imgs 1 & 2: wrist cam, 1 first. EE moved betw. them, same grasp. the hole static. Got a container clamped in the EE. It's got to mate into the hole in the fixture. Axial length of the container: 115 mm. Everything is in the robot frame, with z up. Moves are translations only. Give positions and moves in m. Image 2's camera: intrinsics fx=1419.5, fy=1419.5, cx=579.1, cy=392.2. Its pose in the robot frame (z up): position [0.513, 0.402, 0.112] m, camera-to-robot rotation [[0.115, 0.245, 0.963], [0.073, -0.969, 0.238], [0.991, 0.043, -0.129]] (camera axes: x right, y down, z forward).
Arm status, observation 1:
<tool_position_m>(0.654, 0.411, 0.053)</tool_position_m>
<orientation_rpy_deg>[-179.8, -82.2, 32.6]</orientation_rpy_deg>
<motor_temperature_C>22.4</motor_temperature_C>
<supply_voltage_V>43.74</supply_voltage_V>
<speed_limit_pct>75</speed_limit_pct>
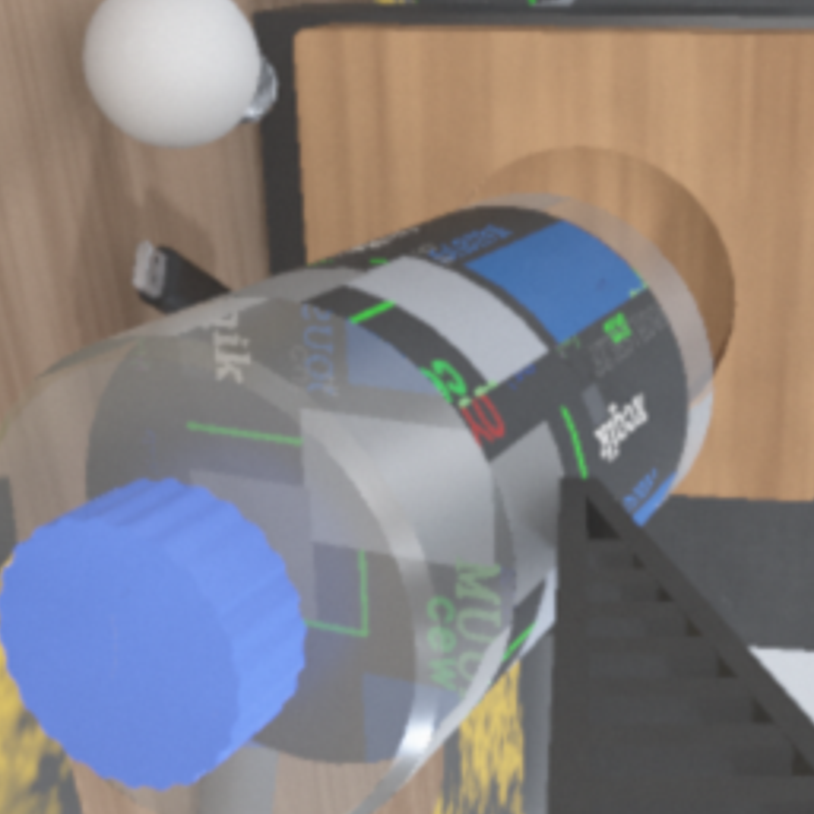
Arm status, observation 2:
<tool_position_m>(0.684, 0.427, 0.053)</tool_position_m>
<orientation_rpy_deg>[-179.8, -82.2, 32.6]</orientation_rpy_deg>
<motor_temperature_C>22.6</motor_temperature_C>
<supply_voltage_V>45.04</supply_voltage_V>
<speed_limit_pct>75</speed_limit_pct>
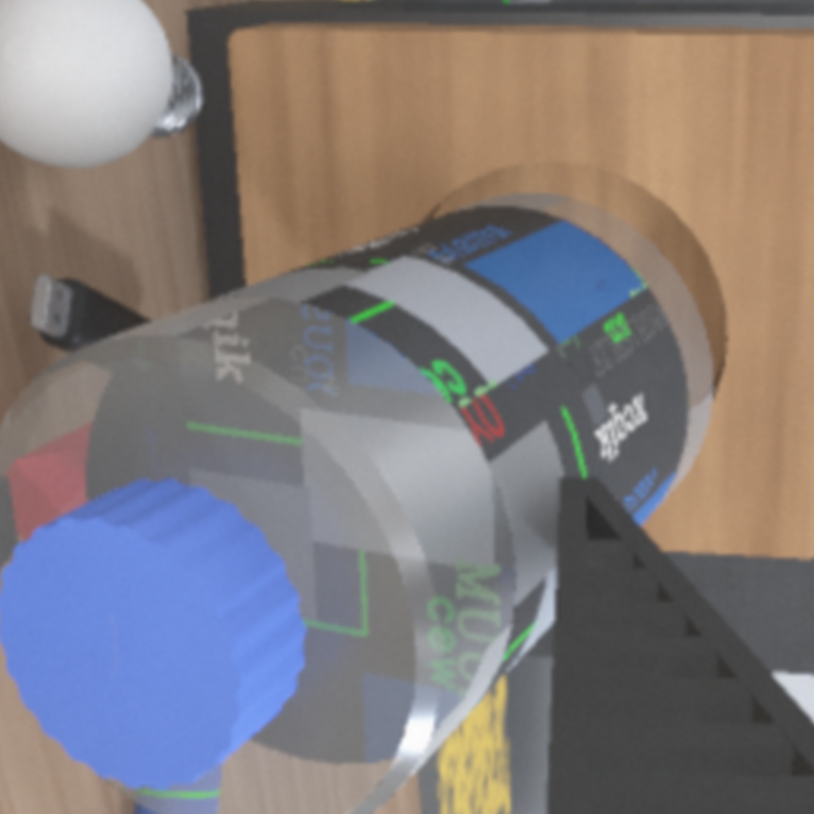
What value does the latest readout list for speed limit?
75%
